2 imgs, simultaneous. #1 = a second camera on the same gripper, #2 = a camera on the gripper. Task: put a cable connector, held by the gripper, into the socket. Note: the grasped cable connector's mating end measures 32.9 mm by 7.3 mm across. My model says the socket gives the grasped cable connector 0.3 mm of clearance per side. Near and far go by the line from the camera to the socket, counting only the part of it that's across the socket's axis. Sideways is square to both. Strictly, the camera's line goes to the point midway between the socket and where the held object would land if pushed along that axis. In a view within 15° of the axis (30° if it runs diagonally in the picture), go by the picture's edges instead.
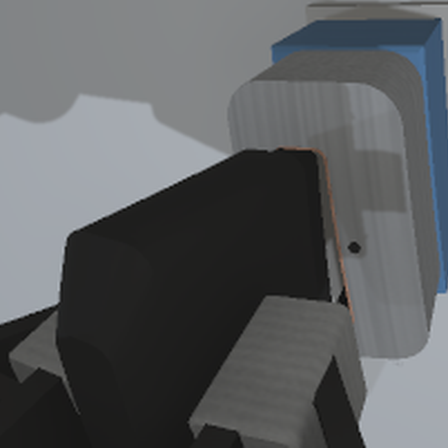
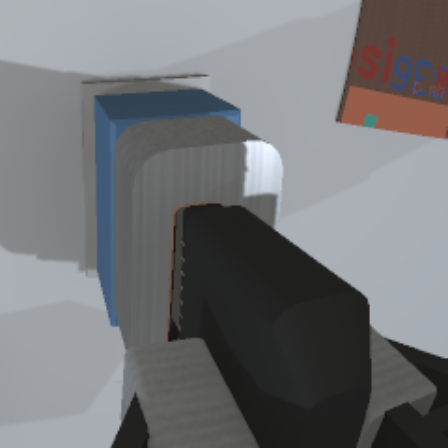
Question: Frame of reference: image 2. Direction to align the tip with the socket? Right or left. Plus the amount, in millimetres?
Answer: left, 0.8 mm

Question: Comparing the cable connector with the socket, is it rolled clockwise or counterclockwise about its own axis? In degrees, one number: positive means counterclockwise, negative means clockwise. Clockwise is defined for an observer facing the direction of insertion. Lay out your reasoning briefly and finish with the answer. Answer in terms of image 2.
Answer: Across its tip, its midline runs from (180, 291) to (220, 287)
Matched to the socket, that would run from (180, 292) to (220, 286)
So it's rolled about 1° clockwise
Final answer: -1

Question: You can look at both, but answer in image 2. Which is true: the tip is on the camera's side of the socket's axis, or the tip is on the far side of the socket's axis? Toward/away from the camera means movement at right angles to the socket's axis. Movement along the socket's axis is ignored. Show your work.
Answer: Image 2: tip at (200, 289), socket at (191, 284)
Image 1: tip at (304, 250), socket at (314, 244)
Let g be the gap along the axis, d the offset away from image 2's camera, and s the offset to the right in image 2
s ≈ 0.8 mm
In image 2 it looks 1.6 mm out along the axis: 0.6 g + 0.8 d - 0.01 s = 1.6
In image 1 it looks -0.8 mm across the axis (right is positive): 0.87 d + 0.49 s = -0.8
Solving: g = 4.5 mm, d = -1.4 mm
Final answer: camera's side

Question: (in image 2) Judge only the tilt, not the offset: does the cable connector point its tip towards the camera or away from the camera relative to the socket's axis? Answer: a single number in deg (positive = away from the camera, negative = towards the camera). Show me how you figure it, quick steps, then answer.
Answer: Tip at (200, 289)
30 mm back along its center line: (257, 378)
If it were straight, that would be at (264, 398)
The difference has a component of 18.7 px towards the camera
At about 4.43 px/mm, that's 18.7 / 4.43 = 4.2 mm
Its rear end leans asin(4.2 / 30) = 8° that way, so its tip points away from the camera
Final answer: 8
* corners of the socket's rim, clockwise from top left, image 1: (274, 148), (323, 150), (353, 326), (308, 322)
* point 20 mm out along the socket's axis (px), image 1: (272, 315)
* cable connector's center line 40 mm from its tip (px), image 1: (166, 389)
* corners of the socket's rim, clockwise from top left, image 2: (174, 207), (217, 202), (205, 347), (166, 354)
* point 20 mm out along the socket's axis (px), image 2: (227, 346)
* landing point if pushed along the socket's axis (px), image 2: (193, 277)
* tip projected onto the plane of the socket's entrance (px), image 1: (313, 236)

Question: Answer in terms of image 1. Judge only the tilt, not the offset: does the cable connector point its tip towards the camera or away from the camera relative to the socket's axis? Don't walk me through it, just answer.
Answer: away

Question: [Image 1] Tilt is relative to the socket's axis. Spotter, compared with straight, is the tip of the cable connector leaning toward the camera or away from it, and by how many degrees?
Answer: Away from the camera, 5°

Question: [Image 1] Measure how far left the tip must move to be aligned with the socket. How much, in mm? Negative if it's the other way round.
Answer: -0.8

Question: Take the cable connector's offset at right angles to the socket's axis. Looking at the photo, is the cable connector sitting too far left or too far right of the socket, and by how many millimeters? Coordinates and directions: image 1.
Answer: Too far left, 0.8 mm
